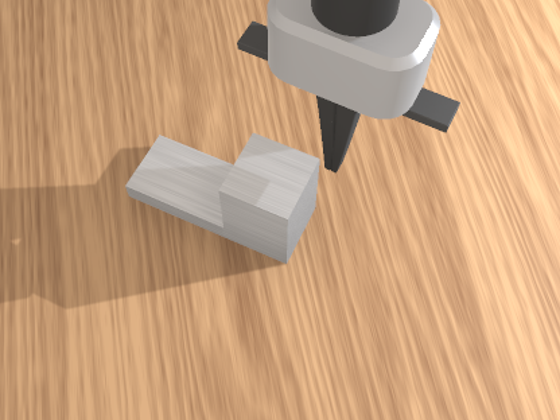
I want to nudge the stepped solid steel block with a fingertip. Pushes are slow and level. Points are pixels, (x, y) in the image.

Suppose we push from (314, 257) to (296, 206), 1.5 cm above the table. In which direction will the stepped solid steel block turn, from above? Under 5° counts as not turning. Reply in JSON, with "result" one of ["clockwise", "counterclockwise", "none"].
{"result": "counterclockwise"}
